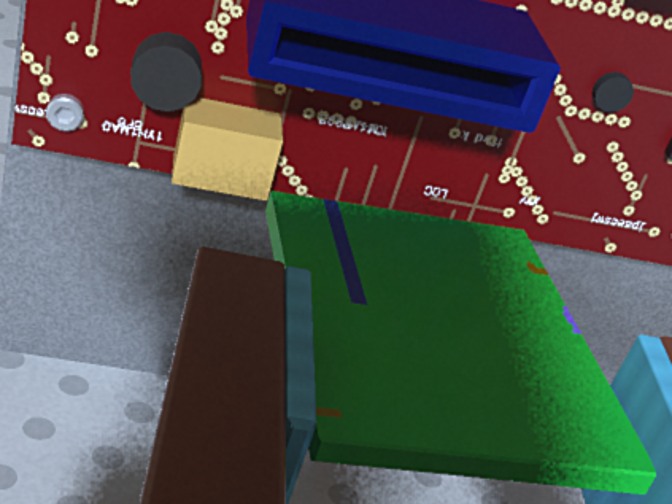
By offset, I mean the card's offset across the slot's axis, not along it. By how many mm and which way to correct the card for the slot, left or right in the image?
4.3 mm right

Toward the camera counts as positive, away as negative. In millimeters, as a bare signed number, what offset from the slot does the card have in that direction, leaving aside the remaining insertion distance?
-7.3

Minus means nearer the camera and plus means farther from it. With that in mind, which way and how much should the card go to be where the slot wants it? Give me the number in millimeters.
-7.3 mm

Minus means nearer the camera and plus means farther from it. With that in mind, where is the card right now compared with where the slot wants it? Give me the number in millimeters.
+7.3 mm

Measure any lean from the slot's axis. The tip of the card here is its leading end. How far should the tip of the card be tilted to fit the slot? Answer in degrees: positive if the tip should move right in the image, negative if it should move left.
+4°

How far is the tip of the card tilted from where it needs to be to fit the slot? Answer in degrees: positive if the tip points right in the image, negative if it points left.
-4°

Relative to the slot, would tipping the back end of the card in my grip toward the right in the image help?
No
